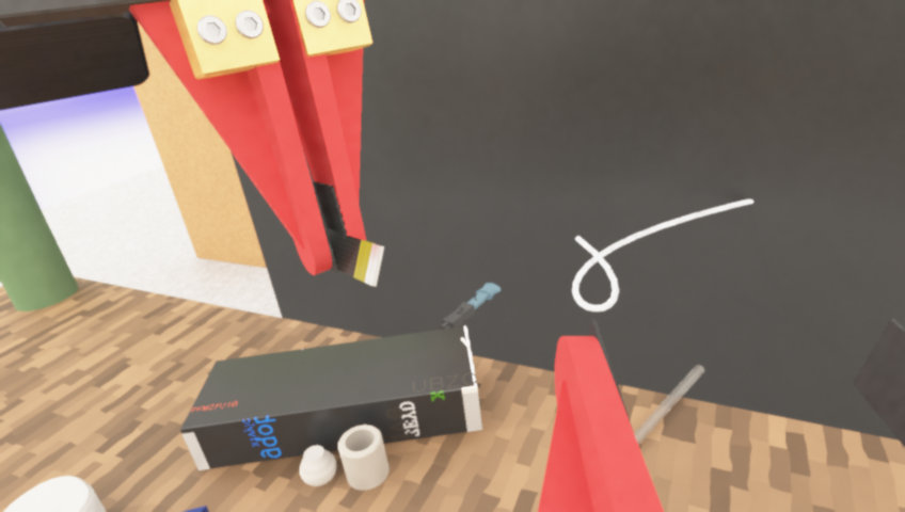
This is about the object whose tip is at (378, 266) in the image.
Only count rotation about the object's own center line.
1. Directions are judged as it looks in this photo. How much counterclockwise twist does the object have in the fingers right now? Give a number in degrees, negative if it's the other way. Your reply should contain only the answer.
-29
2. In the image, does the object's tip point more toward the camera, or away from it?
Toward
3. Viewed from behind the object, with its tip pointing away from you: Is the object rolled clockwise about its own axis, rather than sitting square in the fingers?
No
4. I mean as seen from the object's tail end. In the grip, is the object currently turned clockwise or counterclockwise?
Counterclockwise
